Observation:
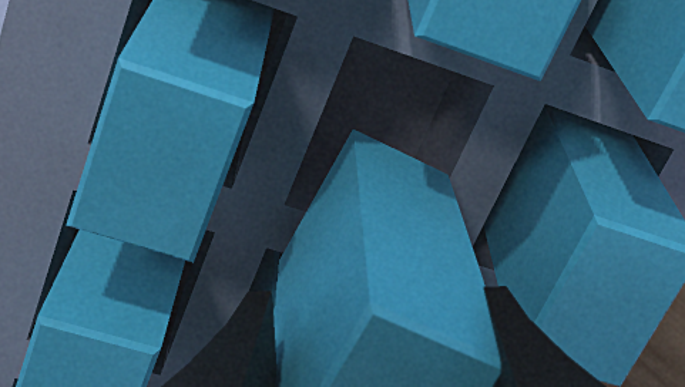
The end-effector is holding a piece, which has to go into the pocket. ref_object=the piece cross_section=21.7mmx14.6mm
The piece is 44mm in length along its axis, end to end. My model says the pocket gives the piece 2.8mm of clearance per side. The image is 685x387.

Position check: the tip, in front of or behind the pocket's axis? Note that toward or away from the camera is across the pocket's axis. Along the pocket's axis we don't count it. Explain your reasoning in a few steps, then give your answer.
Tip at (362, 215), pocket at (386, 146)
Gap along the axis ≈ 3.0 mm
Pushed straight in, it lands at (362, 204)
Its miss has a component of 55.9 px away from the viewer
Scale that way ≈ 6.28 px/mm
Offset = 55.9 / 6.28 = 8.9 mm
Final answer: behind
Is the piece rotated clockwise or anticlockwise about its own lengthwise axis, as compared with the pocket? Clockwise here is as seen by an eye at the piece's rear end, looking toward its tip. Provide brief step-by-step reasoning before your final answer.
Across its tip, its midline runs from (319, 195) to (405, 235)
Matched to the pocket, that would run from (317, 201) to (407, 230)
So it's rolled about 7° clockwise
Final answer: clockwise
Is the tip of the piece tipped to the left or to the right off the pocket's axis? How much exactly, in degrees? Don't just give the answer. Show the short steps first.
Tip at (362, 215)
30 mm back along its center line: (375, 342)
If it were straight, that would be at (366, 369)
The difference has a component of 10.3 px to the right
At about 9.41 px/mm, that's 10.3 / 9.41 = 1.1 mm
Its rear end leans asin(1.1 / 30) = 2° that way, so its tip points to the left
Final answer: 2° left
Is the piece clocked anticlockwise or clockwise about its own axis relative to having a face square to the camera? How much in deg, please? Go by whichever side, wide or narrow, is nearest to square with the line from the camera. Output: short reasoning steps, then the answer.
Across its tip, its midline runs from (319, 195) to (405, 235)
Square to the camera, that would run from (314, 221) to (411, 210)
So it's rolled about 33° clockwise
Final answer: 33° clockwise
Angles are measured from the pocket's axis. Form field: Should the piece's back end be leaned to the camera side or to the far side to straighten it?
The back end should be leaned 6° to the far side.
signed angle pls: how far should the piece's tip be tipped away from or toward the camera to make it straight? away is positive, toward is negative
-6°
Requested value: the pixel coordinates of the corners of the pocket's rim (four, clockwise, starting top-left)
(353, 36), (494, 85), (416, 246), (284, 205)
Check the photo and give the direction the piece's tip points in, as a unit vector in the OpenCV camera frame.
[-0.09, -0.28, 0.96]
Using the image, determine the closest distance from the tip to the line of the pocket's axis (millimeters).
9.7
